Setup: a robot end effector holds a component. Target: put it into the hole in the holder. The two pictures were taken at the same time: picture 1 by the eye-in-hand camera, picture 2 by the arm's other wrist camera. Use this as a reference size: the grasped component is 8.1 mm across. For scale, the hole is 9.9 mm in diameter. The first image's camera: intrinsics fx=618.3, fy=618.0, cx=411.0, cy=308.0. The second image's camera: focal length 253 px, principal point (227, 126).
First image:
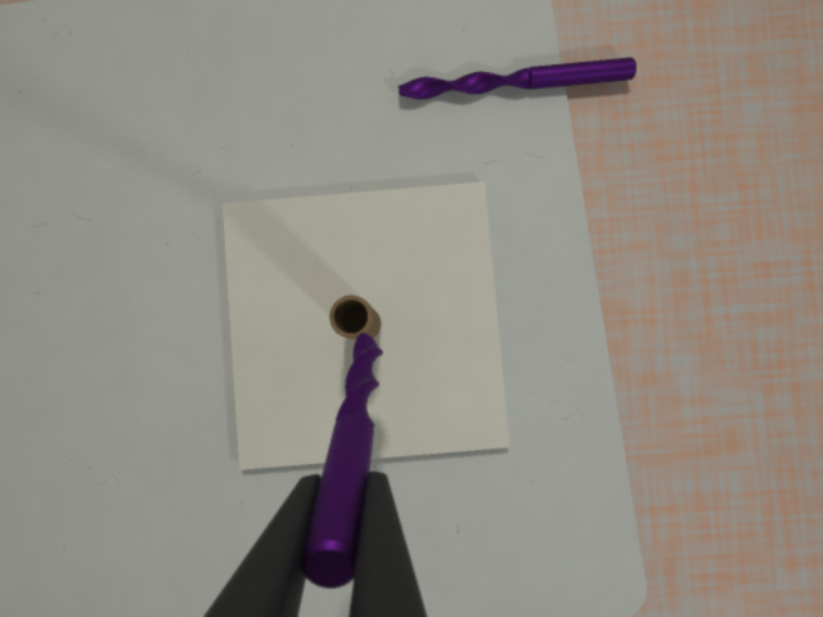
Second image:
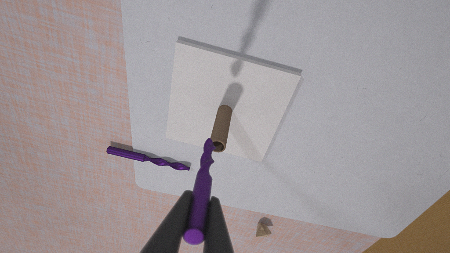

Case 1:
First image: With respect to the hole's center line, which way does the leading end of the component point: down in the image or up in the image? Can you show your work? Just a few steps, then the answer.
Leading end at (369, 344)
50 mm back along its center line: (353, 434)
If it were straight, that would be at (350, 341)
The difference has a component of 93.8 px down in the image
At about 5.17 px/mm, that's 93.8 / 5.17 = 18.1 mm
Its rear end leans asin(18.1 / 50) = 21° that way, so its leading end points up in the image
So: up
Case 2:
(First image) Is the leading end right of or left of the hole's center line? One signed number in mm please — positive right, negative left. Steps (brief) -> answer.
Leading end at (369, 344), hole at (350, 316)
Gap along the axis ≈ 7.5 mm
Pushed straight in, it lands at (371, 344)
Its miss has a component of 20.6 px right
Scale that way ≈ 3.49 px/mm
Offset = 20.6 / 3.49 = 5.9 mm
So: 5.9
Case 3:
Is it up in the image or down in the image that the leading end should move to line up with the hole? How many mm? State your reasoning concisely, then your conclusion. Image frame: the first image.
Leading end at (369, 344), hole at (350, 316)
Gap along the axis ≈ 7.5 mm
Pushed straight in, it lands at (371, 344)
Its miss has a component of 28.1 px down in the image
Scale that way ≈ 3.5 px/mm
Offset = 28.1 / 3.5 = 8.0 mm
So: up, 8.0 mm
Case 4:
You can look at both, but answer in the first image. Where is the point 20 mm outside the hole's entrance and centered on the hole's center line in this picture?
(342, 312)
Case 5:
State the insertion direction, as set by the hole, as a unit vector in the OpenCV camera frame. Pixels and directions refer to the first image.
[0.01, 0.07, 1.00]
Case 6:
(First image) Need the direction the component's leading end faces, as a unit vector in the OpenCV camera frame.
[0.00, -0.30, 0.95]
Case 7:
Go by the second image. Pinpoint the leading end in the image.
(210, 143)
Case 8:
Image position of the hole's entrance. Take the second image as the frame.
(217, 146)
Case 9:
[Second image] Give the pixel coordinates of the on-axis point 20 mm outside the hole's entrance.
(212, 167)
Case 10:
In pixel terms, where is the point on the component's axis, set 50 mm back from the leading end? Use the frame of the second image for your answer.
(203, 180)
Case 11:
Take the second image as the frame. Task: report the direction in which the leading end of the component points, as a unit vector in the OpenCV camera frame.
[0.00, -0.30, 0.95]
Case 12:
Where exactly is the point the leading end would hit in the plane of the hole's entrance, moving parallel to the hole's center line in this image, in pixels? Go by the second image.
(212, 136)
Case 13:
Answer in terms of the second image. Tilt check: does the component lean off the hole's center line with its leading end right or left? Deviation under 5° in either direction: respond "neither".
neither
